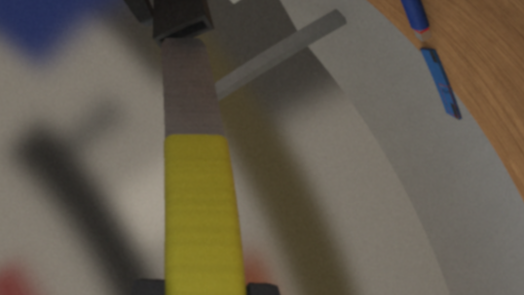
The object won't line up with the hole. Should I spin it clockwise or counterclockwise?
Spin it 29° counterclockwise.
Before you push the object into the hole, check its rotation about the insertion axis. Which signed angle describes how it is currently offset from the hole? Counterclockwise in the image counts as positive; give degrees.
-29°
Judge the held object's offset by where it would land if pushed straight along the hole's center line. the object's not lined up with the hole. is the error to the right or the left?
to the left
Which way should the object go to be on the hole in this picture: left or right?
right
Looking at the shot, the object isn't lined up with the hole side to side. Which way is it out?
Left
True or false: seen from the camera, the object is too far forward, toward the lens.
False
